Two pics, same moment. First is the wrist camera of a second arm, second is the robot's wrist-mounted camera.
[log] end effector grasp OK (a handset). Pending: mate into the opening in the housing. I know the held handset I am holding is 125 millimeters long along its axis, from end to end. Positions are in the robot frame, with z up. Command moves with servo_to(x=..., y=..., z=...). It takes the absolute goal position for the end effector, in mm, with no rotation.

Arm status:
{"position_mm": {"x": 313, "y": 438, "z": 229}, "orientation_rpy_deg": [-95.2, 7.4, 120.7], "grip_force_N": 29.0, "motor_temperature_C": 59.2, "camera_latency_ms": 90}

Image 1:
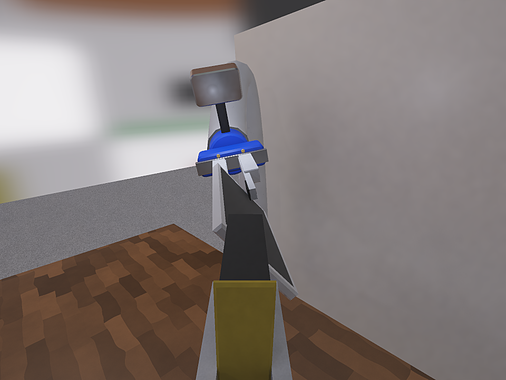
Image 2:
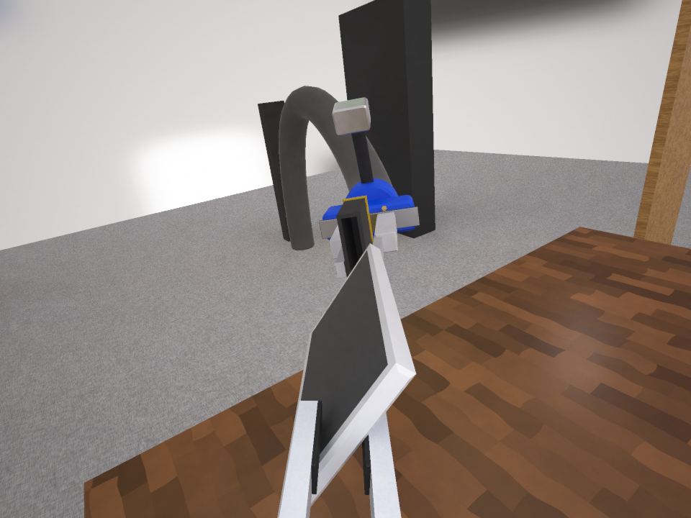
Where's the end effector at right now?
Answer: {"x": 313, "y": 438, "z": 229}
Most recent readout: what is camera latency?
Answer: 90 ms
